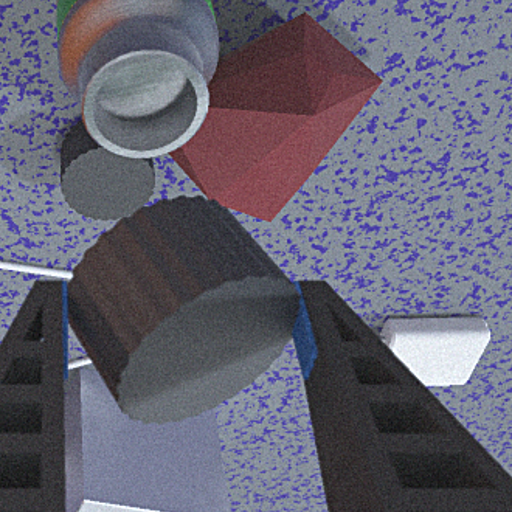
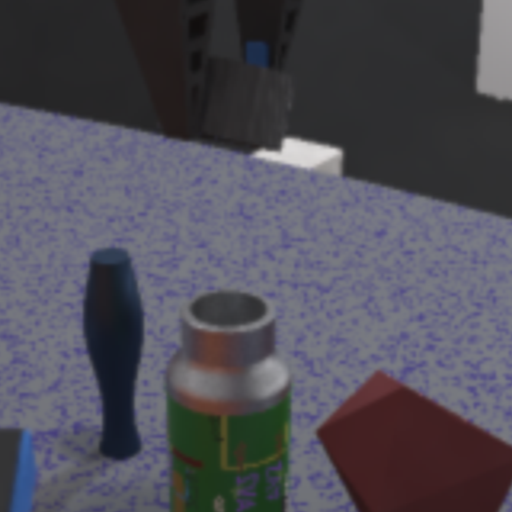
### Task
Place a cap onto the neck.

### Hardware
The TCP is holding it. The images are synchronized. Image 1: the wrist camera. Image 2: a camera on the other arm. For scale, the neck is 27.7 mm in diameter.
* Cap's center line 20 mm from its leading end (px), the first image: (211, 355)
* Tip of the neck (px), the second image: (228, 308)
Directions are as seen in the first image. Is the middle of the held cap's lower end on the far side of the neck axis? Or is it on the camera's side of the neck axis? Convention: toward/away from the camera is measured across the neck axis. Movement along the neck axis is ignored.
Camera's side
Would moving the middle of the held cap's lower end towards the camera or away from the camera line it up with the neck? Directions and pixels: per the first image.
Away
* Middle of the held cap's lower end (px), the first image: (151, 273)
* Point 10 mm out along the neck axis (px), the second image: (228, 277)
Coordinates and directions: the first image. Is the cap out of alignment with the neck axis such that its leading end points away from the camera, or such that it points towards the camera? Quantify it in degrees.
Towards, 5°
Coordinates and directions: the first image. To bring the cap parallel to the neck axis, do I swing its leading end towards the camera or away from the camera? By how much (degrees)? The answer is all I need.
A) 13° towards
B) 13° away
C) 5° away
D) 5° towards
C
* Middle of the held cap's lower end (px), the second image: (219, 139)
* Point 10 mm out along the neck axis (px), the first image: (148, 136)
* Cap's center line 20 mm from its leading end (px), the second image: (234, 67)
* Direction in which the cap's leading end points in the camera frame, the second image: [-0.21, 0.95, 0.23]
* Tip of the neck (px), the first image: (144, 108)
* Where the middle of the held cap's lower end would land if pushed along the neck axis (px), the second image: (219, 311)
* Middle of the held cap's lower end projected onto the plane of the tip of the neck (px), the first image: (132, 103)
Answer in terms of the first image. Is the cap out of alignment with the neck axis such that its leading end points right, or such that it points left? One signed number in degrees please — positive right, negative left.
-24
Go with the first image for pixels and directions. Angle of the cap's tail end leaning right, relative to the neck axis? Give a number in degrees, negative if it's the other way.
24
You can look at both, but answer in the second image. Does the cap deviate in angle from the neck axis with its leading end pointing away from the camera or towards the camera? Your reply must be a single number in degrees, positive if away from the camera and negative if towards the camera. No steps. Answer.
-21
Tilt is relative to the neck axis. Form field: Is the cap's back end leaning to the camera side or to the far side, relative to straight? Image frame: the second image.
The back end leans 21° to the far side.
